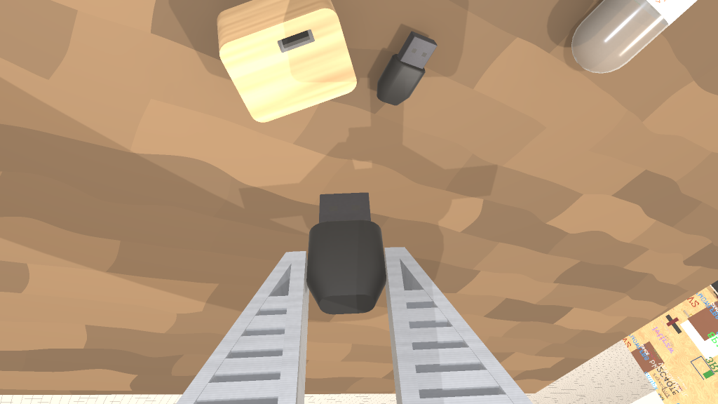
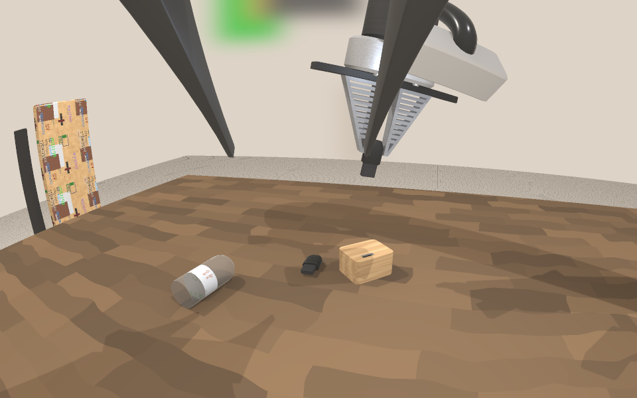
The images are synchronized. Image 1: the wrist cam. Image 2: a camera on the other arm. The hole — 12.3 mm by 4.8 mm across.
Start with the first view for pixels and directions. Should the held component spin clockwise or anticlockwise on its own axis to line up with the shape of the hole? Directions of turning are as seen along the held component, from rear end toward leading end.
anticlockwise
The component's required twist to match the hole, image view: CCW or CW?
CCW
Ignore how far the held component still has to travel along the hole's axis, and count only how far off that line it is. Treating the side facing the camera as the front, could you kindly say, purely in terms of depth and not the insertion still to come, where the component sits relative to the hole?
Behind it
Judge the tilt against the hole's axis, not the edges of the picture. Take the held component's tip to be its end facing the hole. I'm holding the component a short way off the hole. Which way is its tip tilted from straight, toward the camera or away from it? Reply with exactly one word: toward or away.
away
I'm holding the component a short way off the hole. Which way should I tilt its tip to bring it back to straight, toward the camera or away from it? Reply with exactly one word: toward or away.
toward
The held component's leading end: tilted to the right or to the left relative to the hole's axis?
right
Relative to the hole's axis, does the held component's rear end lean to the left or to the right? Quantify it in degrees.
left, 10 deg
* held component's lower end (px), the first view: (344, 199)
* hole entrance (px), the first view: (296, 41)
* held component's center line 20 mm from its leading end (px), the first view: (346, 259)
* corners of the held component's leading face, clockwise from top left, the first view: (319, 193), (368, 191), (368, 205), (321, 207)
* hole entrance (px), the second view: (367, 255)
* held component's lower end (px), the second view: (367, 176)
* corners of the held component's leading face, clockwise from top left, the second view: (359, 174), (372, 176), (374, 178), (361, 176)
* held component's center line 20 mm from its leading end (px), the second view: (372, 153)
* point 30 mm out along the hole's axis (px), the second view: (368, 224)
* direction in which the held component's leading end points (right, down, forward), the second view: [-0.19, 0.91, 0.36]
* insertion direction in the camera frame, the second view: [0.03, 0.96, 0.29]
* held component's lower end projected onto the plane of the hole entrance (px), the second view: (365, 253)
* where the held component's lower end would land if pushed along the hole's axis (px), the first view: (300, 49)
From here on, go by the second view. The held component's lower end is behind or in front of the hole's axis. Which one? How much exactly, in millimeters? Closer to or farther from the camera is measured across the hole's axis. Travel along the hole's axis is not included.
behind, 2.6 mm
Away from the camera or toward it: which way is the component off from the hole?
away
